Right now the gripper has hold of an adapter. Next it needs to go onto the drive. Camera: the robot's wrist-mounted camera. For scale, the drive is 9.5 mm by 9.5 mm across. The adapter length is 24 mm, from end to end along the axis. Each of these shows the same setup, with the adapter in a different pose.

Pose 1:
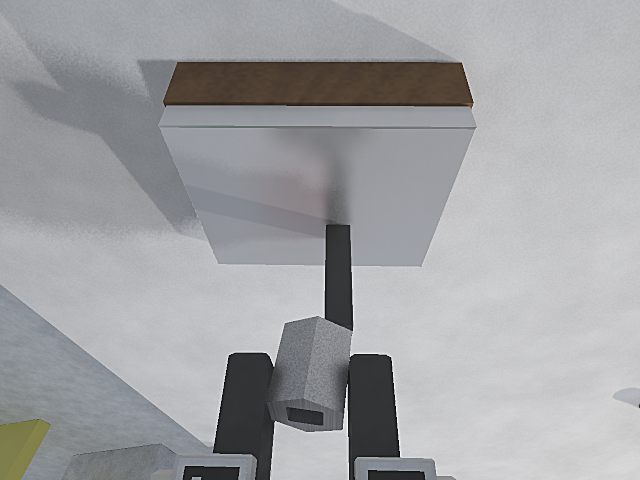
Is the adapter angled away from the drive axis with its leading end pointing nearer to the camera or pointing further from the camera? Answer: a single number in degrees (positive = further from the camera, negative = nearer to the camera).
+9.5
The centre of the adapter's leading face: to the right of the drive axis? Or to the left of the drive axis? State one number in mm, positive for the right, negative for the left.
-6.4
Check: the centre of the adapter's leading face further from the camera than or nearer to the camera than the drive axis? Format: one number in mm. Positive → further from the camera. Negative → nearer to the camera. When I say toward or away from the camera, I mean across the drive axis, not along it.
-7.4
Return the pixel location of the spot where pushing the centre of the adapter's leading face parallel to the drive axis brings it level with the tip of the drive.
(318, 321)
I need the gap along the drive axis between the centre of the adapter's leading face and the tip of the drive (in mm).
4.9

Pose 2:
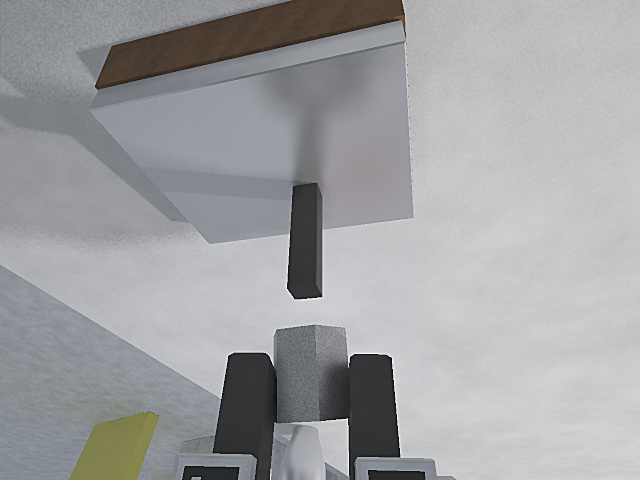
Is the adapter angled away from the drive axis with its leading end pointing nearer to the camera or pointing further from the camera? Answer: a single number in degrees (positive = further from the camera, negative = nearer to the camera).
-9.2
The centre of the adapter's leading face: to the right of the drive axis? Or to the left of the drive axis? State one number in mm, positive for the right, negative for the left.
+1.3
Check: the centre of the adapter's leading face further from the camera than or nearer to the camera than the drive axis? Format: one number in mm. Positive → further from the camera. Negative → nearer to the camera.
+1.7
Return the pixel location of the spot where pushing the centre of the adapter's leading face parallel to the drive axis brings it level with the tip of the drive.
(309, 294)
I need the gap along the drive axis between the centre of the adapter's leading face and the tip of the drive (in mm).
12.2

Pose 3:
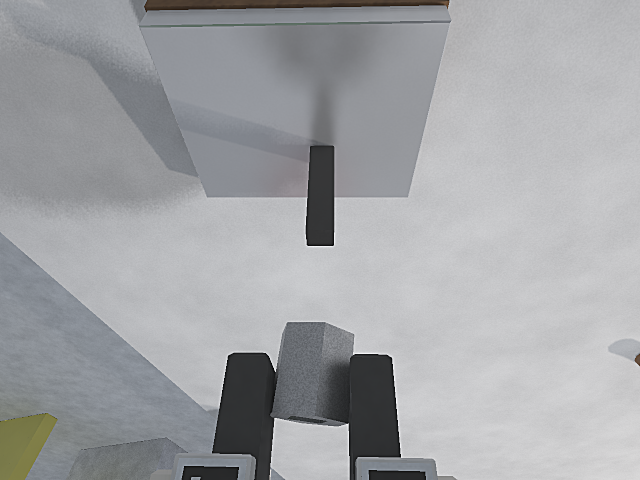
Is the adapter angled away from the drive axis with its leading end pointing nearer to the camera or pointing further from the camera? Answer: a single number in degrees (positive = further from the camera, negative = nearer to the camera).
-4.5
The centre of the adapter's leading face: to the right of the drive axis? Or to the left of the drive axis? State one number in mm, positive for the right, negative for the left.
-0.1
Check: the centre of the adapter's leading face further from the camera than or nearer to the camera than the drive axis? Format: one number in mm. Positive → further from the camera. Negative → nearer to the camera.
+7.2
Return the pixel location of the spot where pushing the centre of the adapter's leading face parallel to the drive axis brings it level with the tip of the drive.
(319, 250)
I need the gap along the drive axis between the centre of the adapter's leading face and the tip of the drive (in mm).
30.7

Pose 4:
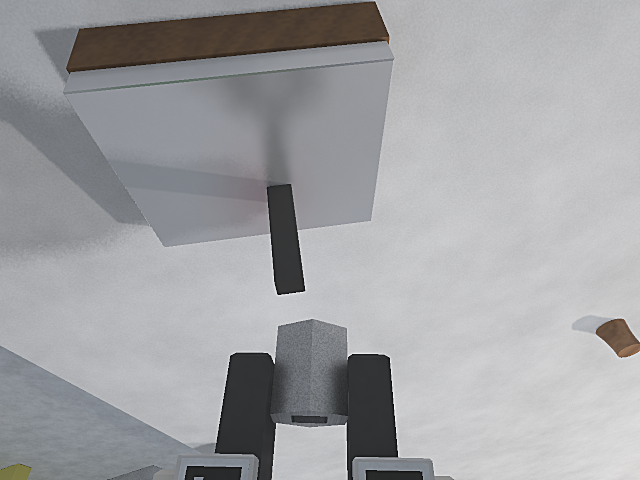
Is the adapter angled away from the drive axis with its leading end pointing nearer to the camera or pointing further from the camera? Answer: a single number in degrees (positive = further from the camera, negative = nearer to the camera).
+0.8
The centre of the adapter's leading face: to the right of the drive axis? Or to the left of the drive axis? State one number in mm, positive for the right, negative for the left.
+5.2
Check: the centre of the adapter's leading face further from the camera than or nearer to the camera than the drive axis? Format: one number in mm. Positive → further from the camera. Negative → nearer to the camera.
+1.6
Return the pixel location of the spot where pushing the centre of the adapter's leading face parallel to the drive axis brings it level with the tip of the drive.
(306, 287)
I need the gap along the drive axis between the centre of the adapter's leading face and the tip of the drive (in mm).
16.3

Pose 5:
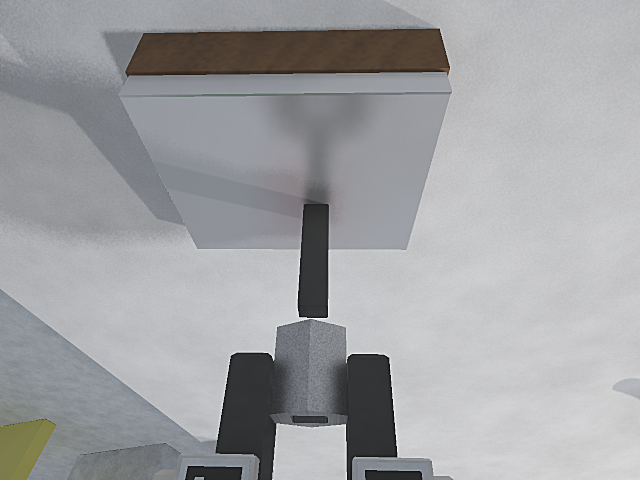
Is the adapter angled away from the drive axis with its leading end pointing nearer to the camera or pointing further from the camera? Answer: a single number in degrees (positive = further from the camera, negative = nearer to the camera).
0.0
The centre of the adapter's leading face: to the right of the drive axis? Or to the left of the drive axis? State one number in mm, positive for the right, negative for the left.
0.0
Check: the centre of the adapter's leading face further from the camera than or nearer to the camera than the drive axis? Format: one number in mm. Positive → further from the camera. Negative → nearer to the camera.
0.0
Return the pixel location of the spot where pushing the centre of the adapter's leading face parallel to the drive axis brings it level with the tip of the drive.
(313, 311)
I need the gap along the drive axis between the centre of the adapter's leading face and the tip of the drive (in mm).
7.4

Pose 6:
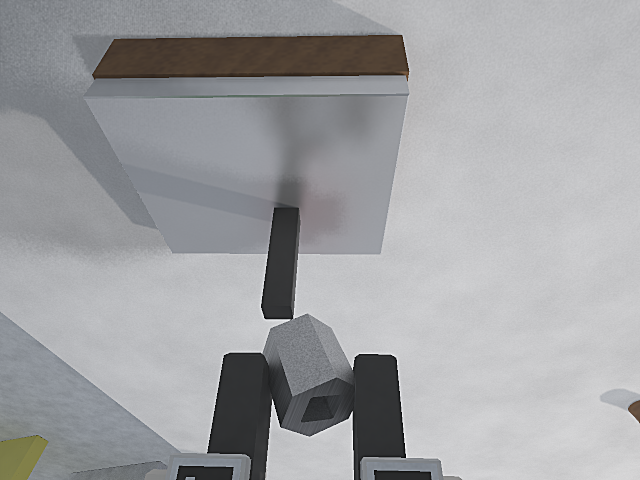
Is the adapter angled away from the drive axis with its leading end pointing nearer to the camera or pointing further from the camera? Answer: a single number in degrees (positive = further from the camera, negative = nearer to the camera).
+21.6
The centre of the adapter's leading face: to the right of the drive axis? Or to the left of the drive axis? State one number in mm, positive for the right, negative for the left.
+6.7
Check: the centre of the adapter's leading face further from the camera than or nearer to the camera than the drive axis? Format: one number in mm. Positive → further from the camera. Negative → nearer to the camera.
+3.1
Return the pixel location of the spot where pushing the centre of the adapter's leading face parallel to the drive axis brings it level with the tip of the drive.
(298, 318)
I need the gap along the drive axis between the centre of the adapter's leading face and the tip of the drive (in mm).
7.8

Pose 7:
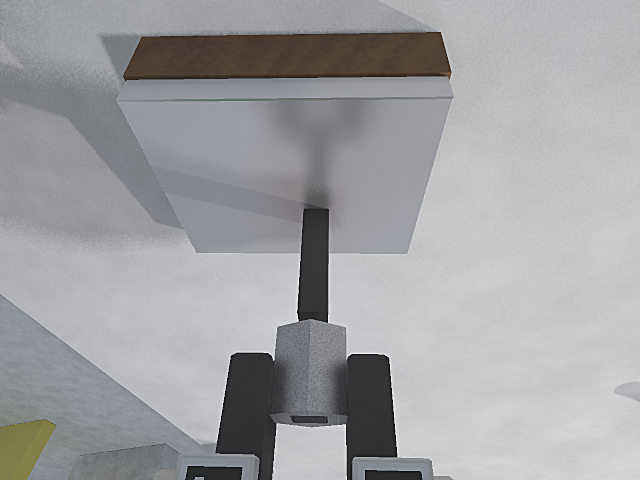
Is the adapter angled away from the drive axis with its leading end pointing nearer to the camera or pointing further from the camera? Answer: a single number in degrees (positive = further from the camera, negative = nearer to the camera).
0.0
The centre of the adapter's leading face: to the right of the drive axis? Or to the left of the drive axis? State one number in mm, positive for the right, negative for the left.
0.0
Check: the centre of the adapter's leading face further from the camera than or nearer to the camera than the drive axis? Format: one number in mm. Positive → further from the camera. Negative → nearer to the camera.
0.0
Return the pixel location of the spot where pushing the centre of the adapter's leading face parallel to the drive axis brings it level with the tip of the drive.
(313, 317)
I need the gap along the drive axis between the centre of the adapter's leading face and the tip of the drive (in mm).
5.3

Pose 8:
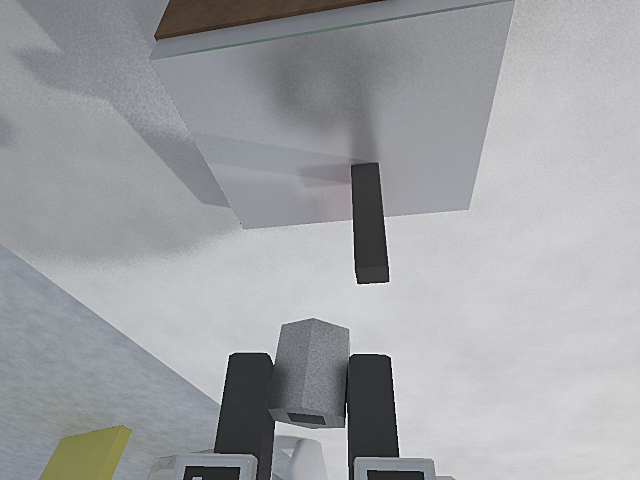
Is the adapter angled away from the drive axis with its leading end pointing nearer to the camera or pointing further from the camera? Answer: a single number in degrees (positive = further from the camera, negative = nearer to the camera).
+2.6
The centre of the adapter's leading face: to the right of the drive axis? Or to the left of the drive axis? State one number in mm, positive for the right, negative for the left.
-16.7
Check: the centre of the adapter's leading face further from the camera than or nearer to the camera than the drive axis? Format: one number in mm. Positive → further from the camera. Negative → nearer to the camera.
+16.7
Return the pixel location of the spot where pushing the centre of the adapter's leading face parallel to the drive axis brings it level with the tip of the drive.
(317, 301)
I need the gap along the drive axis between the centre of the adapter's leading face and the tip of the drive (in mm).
11.1
